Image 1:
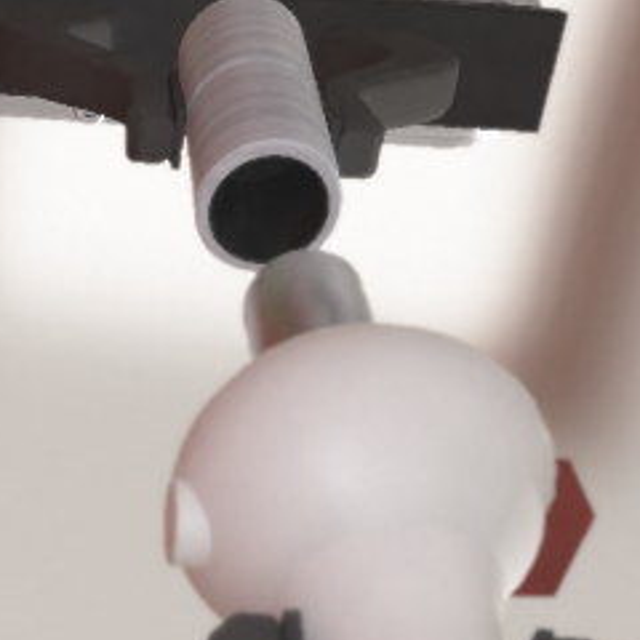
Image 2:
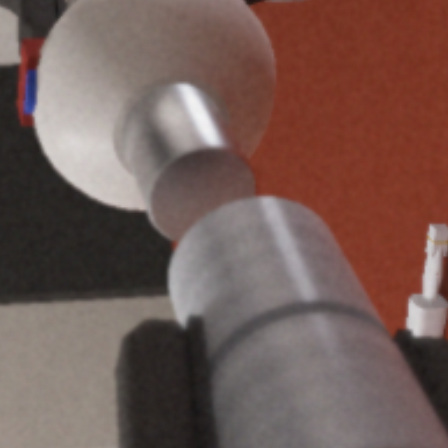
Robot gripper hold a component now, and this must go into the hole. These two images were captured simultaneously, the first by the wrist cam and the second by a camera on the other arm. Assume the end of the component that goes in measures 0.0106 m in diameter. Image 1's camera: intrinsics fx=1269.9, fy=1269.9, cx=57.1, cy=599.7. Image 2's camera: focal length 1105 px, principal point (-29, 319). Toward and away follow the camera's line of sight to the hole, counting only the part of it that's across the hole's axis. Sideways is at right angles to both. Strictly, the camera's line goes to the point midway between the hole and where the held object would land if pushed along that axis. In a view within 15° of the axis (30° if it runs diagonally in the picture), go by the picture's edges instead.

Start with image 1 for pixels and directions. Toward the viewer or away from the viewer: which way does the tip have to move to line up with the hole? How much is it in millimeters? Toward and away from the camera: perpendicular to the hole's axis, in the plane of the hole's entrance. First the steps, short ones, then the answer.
Image 1: tip at (301, 299), hole at (268, 211)
Image 2: tip at (202, 197), hole at (251, 269)
Let g be the gap along the axis, d the offset away from image 1's camera, and s the offset to the right in image 1
s ≈ 1.4 mm
In image 1 it looks 7.8 mm out along the axis: 0.52 g + 0.85 d - 0.01 s = 7.8
In image 2 it looks 8.0 mm out along the axis: 0.55 g - 0.55 d + 0.63 s = 8.0
Solving: g = 13.7 mm, d = 0.8 mm
Answer: Toward, 0.8 mm
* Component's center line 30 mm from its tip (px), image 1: (368, 544)
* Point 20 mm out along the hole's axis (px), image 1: (291, 340)
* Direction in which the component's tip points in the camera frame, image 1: [-0.03, -0.74, 0.68]
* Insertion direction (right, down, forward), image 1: [0.02, -0.74, 0.67]
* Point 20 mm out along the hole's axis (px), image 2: (207, 166)
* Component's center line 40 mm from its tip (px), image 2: (131, 48)
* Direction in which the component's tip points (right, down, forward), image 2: [0.05, 0.55, -0.83]
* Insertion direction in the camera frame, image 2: [0.01, 0.55, -0.84]
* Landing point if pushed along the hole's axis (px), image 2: (232, 271)
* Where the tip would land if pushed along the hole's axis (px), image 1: (285, 215)
